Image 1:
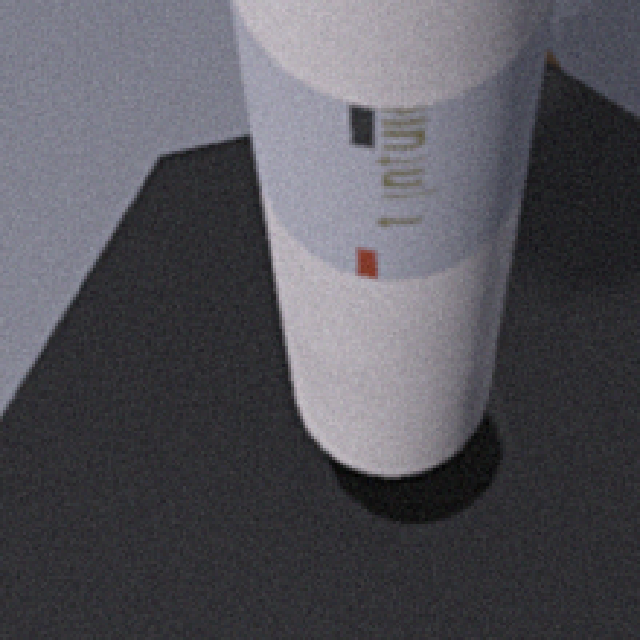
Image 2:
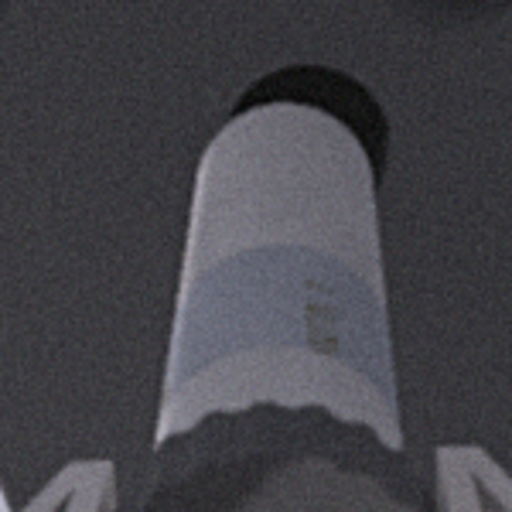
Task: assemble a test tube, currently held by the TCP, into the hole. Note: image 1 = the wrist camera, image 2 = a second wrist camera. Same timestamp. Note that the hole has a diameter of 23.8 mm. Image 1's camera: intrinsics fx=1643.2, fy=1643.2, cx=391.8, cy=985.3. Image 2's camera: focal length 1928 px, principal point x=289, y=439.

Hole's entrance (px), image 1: x=415, y=431
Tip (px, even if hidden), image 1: x=391, y=380
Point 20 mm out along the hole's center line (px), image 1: x=417, y=375
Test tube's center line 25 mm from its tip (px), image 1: x=392, y=292
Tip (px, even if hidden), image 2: x=284, y=187
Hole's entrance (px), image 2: x=307, y=147
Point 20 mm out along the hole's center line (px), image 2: x=307, y=191
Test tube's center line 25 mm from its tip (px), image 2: x=283, y=250
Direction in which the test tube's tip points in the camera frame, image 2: [0.00, -0.43, 0.90]
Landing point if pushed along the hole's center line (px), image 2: x=285, y=147
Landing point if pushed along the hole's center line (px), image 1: x=391, y=430
